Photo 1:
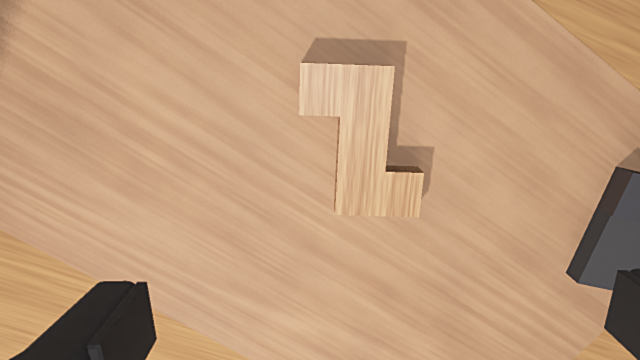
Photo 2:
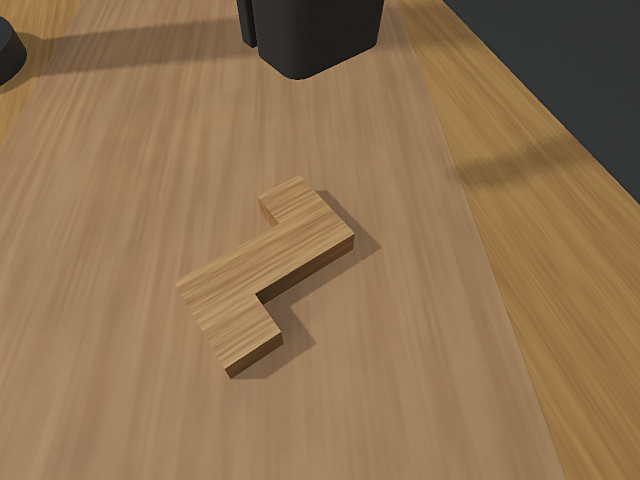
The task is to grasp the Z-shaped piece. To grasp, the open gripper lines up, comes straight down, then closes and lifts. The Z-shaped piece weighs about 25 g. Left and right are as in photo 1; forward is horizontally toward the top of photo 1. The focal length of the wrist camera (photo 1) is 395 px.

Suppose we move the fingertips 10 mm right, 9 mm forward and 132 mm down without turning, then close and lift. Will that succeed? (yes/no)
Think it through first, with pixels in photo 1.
Open fingertips: [263, 145] and [457, 141]
Their height above the table: 5 mm
Way in: clear.
The fingers overlap it by 8 mm from their tips.
Width at the pads: 25 mm
Once gripped, the pads press on it head-on.
Weight: about 25 g
Center of mass: [361, 142], 1 mm horizontally from the middle of where it's gripped
The pads can hold that.
Answer: yes
